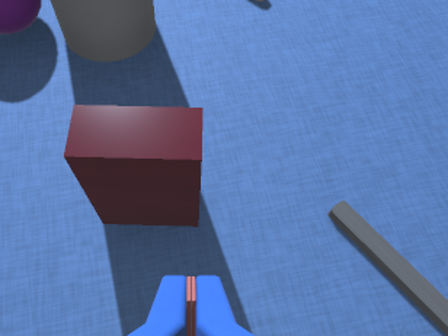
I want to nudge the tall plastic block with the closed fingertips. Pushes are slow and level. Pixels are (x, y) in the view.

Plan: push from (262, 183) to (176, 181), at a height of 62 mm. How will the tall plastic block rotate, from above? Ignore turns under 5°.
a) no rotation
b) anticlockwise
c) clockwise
c
